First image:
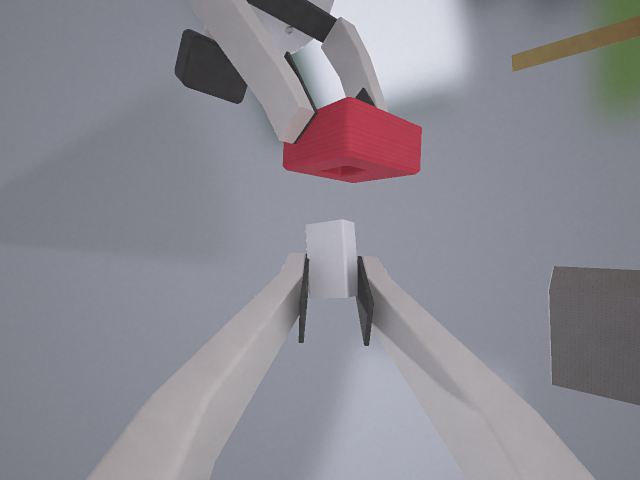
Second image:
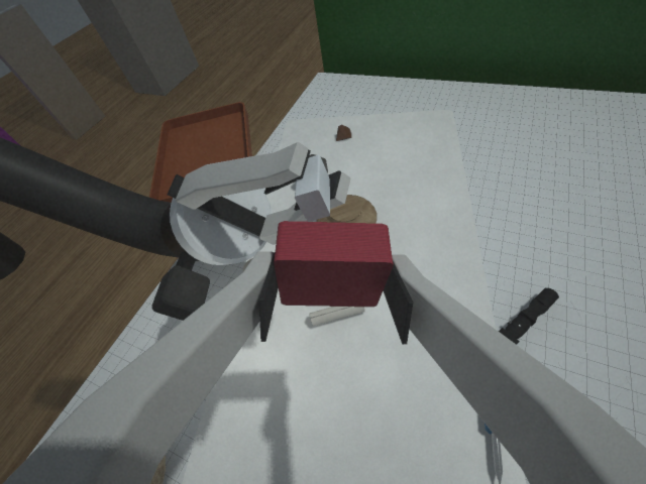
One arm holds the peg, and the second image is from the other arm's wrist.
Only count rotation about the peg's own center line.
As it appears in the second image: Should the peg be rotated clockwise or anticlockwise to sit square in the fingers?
anticlockwise
